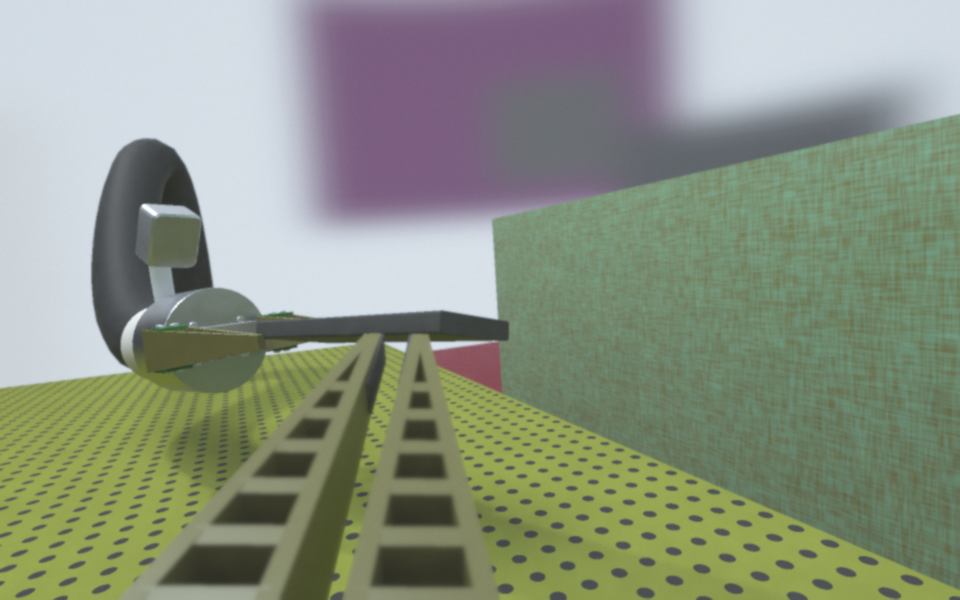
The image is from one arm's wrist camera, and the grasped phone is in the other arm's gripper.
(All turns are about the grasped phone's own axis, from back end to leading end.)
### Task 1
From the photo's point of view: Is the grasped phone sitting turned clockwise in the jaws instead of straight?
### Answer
yes
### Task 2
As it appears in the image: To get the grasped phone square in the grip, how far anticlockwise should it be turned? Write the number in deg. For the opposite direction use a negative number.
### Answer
12
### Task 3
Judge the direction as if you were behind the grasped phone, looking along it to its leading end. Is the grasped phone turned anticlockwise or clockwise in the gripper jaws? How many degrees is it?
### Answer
anticlockwise, 12°
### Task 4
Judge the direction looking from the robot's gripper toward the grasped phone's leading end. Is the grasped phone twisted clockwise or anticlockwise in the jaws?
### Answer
anticlockwise
